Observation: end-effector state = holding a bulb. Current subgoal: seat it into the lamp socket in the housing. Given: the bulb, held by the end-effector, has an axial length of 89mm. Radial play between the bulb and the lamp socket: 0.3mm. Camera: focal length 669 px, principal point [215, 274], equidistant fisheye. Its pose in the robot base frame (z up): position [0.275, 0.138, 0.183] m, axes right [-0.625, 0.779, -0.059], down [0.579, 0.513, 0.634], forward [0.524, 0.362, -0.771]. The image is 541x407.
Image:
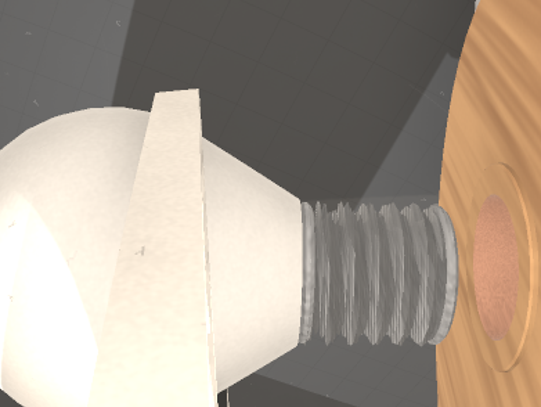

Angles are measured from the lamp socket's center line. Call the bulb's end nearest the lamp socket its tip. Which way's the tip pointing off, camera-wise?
Away from the camera.
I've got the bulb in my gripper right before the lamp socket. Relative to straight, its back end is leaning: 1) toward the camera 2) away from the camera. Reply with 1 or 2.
1
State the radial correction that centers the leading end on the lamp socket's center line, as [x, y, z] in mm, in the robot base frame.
[-1.0, -1.0, -0.1]
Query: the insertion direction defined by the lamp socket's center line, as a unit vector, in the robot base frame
[-0.68, 0.73, 0.00]
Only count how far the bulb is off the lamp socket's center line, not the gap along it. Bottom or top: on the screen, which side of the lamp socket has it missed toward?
bottom
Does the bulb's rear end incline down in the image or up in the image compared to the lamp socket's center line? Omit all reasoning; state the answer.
Up
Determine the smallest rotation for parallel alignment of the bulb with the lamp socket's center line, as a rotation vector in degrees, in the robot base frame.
[0, 0, 3]
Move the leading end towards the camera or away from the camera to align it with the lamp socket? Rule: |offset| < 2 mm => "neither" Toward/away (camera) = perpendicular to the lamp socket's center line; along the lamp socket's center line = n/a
neither
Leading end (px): [440, 275]
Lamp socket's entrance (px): [493, 267]
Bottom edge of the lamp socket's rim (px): [494, 340]
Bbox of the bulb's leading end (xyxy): [424, 209, 458, 340]
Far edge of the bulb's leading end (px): [424, 275]
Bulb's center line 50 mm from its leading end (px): [162, 270]
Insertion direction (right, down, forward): [1.00, -0.02, -0.10]
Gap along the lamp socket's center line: 10.1 mm
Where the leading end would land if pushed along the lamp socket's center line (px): [492, 273]
